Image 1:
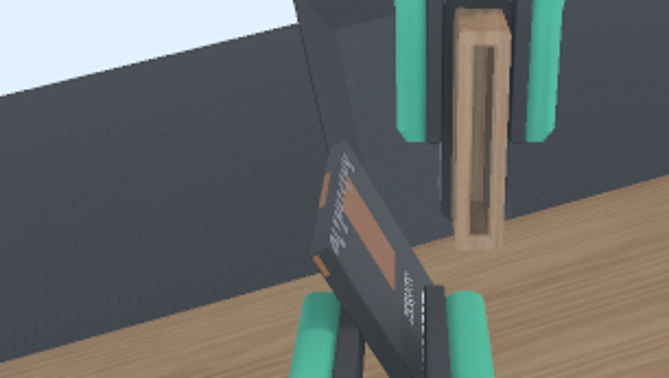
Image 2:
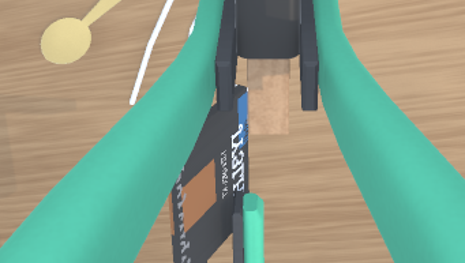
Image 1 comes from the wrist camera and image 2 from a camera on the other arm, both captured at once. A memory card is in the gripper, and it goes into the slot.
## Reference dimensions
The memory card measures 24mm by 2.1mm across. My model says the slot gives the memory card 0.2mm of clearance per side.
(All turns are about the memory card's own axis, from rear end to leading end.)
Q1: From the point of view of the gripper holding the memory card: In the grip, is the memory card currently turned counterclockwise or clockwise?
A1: Counterclockwise

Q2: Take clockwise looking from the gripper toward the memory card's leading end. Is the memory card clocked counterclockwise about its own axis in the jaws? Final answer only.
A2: Yes

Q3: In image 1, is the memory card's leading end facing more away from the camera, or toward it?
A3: Away

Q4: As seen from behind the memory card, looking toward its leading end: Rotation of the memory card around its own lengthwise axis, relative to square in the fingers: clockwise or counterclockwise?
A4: Counterclockwise
